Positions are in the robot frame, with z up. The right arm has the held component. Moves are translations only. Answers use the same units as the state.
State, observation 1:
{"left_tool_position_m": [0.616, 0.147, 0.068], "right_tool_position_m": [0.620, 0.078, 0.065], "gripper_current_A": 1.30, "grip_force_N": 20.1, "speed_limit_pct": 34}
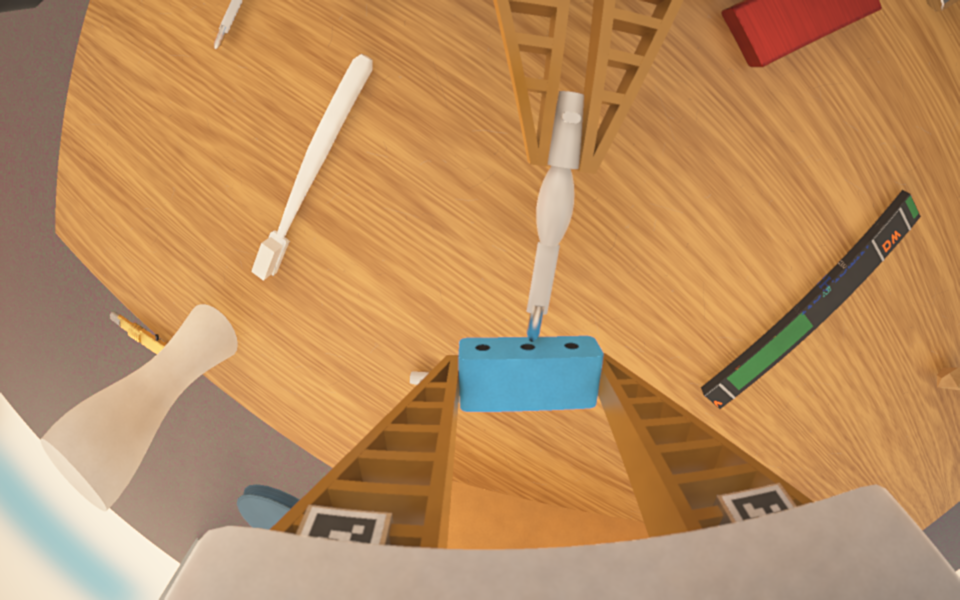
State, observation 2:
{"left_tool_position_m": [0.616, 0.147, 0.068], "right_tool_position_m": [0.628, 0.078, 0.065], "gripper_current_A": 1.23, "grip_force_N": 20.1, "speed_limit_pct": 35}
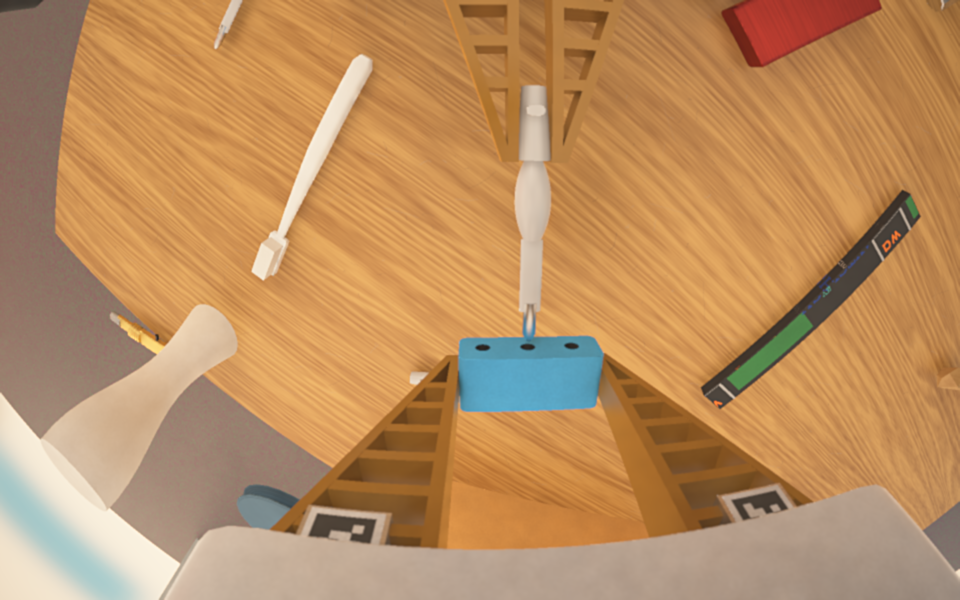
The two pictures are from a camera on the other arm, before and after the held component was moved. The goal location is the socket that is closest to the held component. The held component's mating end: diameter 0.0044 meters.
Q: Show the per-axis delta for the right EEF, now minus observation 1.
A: [0.008, 0.000, 0.000]
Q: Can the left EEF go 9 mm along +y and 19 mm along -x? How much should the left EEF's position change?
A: [-0.019, 0.009, 0.000]
